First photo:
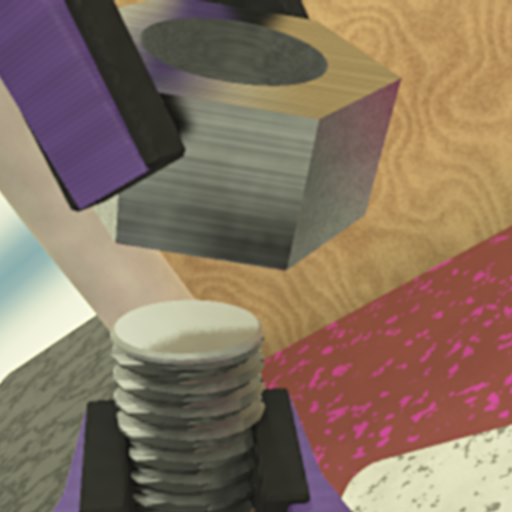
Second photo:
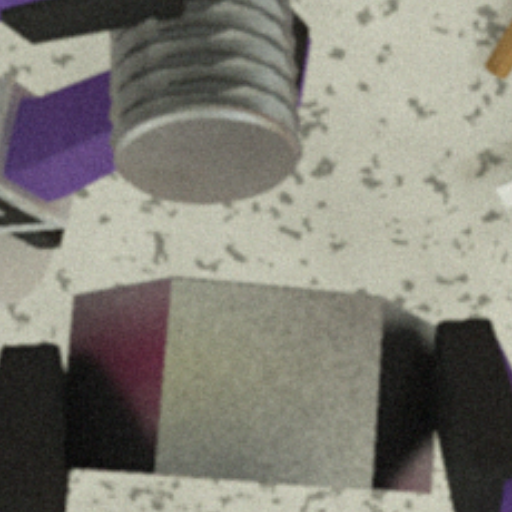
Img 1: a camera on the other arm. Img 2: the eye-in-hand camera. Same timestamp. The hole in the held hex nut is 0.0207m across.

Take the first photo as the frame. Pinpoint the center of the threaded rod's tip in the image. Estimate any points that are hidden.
[186, 324]
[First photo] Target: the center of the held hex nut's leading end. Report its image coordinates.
[214, 192]
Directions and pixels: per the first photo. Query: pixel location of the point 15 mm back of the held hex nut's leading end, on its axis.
[232, 67]
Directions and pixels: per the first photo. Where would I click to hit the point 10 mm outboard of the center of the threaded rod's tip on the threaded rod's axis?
[184, 247]
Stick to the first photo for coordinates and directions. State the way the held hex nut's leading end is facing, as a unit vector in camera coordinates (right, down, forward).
[-0.14, 0.76, 0.63]
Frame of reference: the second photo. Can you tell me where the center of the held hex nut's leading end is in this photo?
[261, 310]
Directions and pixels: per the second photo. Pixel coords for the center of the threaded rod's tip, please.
[208, 164]
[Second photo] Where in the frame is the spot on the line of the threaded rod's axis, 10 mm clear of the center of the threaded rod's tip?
[212, 252]
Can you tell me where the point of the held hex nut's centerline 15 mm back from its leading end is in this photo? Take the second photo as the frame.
[250, 461]
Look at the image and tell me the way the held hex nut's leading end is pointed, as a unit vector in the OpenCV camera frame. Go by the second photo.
[0.07, -0.99, 0.14]
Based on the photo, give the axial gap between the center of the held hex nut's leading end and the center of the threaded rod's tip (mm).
15.9 mm
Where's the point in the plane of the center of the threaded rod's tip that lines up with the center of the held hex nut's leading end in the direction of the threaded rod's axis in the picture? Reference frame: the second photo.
[253, 170]
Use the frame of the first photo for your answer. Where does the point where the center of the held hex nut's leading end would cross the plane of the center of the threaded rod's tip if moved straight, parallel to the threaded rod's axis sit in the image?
[216, 315]
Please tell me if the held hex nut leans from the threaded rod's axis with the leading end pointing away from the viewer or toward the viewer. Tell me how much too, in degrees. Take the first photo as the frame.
away, 14°
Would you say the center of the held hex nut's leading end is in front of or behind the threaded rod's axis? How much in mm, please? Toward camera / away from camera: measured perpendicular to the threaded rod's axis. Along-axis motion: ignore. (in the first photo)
behind, 3.2 mm
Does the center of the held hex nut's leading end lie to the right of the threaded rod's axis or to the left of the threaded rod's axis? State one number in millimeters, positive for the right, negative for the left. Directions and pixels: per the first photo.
3.8
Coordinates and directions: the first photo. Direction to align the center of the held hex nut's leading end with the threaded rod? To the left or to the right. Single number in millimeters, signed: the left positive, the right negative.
3.8
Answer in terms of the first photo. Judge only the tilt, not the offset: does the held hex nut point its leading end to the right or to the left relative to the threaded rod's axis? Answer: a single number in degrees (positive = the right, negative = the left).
-8
